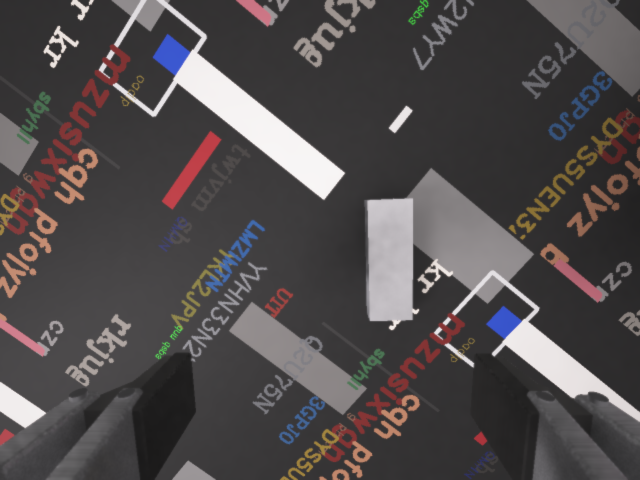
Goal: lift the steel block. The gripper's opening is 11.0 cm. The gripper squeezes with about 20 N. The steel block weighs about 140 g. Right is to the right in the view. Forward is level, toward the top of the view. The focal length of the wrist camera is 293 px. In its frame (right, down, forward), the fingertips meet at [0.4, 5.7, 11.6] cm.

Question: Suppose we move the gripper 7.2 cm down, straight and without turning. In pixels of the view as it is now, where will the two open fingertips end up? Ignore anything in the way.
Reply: [244, 312] and [417, 312]

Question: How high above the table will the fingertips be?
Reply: -1.5 cm

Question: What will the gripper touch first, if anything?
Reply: The table
